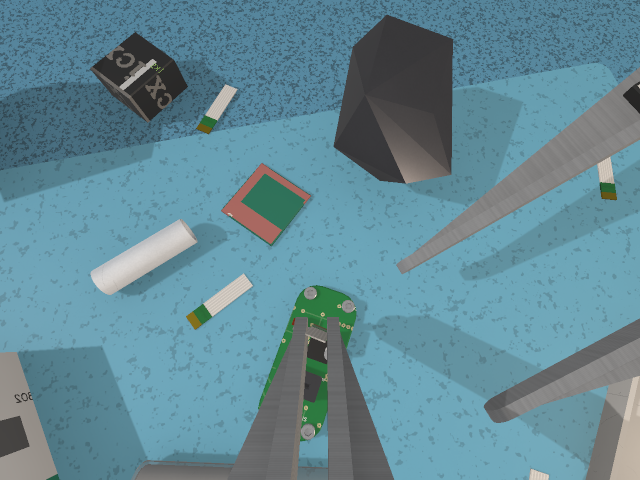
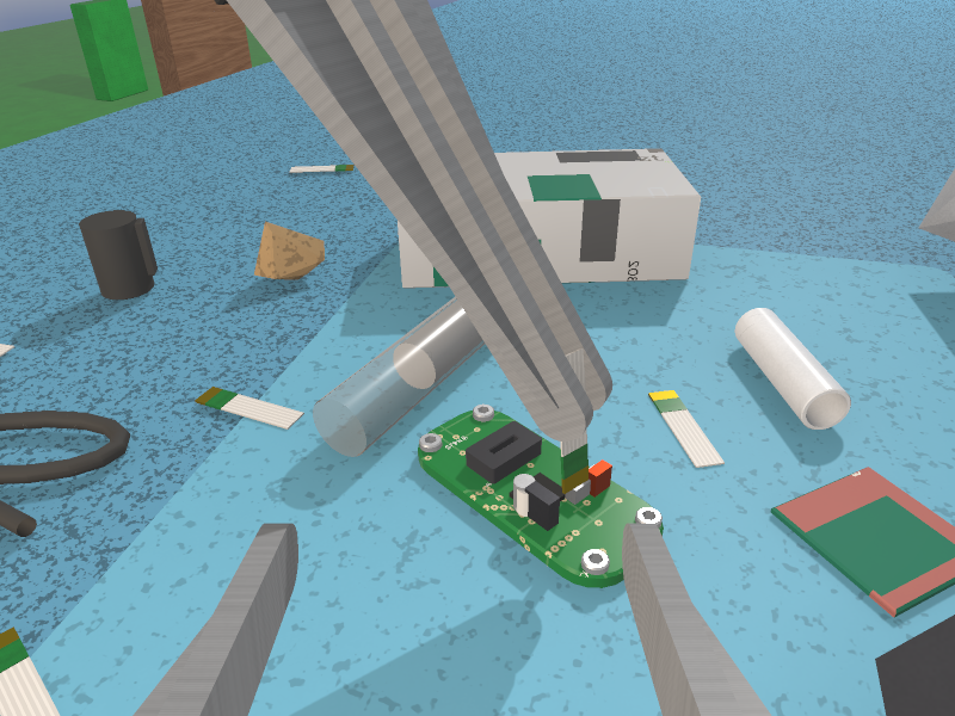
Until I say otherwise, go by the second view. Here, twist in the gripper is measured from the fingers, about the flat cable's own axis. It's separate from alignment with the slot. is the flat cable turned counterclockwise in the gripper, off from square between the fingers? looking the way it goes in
no
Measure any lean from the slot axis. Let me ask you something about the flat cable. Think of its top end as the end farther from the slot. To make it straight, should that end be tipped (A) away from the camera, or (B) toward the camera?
B
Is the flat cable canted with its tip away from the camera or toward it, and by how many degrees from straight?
Tip toward the camera, 7.7°
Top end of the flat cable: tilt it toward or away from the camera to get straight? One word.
toward
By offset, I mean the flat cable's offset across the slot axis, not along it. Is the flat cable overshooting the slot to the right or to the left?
right
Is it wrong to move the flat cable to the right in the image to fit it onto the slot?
Yes
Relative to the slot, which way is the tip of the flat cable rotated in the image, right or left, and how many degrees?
Right, 4.7 degrees
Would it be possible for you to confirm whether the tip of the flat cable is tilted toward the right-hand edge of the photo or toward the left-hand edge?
It is tilted toward the right-hand edge.
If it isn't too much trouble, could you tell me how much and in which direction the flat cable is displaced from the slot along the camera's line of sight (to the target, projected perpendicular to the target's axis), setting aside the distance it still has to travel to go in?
19 mm toward the camera
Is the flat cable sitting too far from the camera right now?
No
